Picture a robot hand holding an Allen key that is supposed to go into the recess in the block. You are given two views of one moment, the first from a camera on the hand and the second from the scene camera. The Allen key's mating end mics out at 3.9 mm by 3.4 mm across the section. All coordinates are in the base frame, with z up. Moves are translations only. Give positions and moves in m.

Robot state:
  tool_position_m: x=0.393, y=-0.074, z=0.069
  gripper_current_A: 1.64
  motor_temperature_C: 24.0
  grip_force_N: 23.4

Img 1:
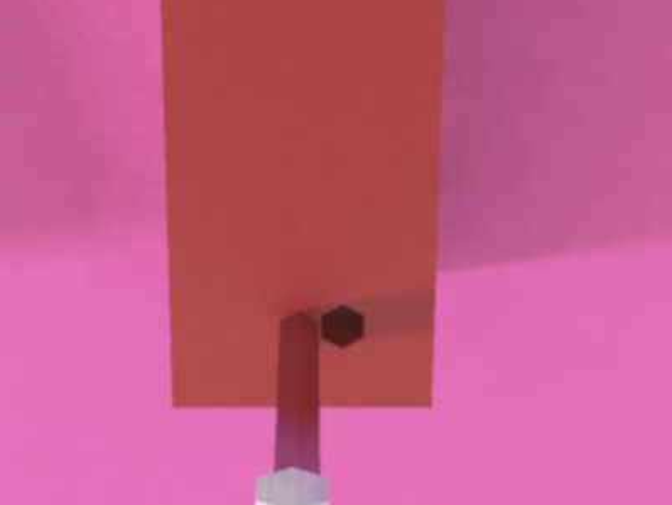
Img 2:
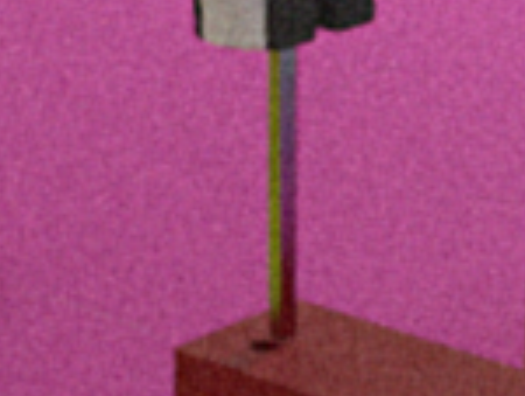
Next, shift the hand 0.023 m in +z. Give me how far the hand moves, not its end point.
x=0.000, y=0.000, z=0.023
